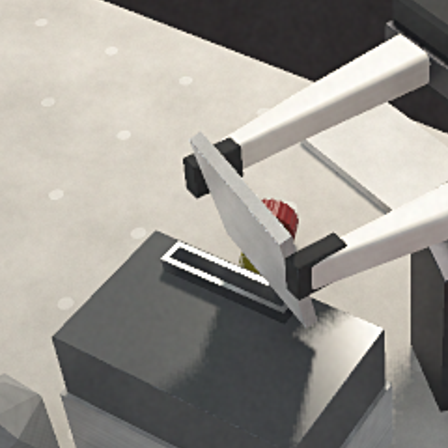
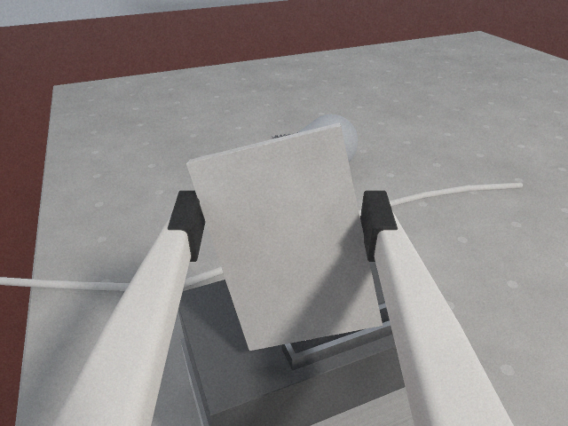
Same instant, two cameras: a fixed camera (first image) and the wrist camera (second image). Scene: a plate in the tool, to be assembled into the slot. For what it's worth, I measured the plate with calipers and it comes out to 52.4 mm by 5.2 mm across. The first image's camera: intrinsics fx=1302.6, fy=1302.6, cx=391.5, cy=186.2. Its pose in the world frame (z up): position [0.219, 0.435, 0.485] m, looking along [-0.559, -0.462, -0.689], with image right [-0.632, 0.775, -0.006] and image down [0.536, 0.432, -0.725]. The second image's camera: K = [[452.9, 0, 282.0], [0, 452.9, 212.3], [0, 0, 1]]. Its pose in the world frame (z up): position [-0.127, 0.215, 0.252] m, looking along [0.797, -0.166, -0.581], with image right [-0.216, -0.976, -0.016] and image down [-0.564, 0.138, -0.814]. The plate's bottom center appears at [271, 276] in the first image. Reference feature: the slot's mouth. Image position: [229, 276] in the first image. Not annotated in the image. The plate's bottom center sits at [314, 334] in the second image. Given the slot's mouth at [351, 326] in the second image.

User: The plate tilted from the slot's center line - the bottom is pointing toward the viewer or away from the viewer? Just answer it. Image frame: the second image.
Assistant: toward
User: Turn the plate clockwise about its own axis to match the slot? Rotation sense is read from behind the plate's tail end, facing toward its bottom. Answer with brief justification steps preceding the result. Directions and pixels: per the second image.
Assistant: Across its bottom, its midline runs from [250, 346] to [381, 321]
Matched to the slot, that would run from [252, 362] to [372, 308]
So it's rolled about 22° clockwise
So: no
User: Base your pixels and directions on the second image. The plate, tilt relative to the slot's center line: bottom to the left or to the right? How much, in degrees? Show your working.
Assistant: Bottom at [314, 334]
50 mm back along its center line: [283, 219]
If it were straight, that would be at [318, 233]
The difference has a component of 39.1 px to the left
At about 2.94 px/mm, that's 39.1 / 2.94 = 13.3 mm
Its tail end leans asin(13.3 / 50) = 15° that way, so its bottom points to the right
So: 15° right
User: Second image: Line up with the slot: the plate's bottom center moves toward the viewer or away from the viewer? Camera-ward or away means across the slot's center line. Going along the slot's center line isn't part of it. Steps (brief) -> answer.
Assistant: The second image: bottom at [314, 334], slot at [351, 326]
The first image: bottom at [271, 276], slot at [229, 276]
Let g be the gap along the axis, d the offset away from the second image's camera, and s the offset to the right in the second image
s ≈ -14.5 mm
In the second image it looks -5.2 mm out along the axis: 0.66 g + 0.75 d + 0.04 s = -5.2
In the first image it looks -2.6 mm out along the axis: 0.68 g - 0.24 d + 0.69 s = -2.6
Solving: g = 6.7 mm, d = -12.0 mm
So: away
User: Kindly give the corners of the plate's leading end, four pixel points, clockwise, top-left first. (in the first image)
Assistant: [227, 234], [237, 226], [317, 321], [306, 329]
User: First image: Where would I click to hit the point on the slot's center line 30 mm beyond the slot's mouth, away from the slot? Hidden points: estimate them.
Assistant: [222, 222]
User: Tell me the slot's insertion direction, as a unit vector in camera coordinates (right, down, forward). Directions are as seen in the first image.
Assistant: [0.01, 0.72, 0.69]
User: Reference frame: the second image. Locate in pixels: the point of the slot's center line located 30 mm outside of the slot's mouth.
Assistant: [357, 273]
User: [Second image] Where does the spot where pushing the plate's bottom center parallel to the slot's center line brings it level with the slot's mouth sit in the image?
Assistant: [314, 345]
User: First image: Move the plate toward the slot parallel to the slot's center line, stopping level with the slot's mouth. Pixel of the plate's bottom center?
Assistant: [272, 288]
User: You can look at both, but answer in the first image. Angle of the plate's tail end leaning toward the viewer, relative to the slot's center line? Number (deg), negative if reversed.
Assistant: +19
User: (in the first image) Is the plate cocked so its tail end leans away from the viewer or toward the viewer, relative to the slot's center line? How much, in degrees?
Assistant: 19° toward
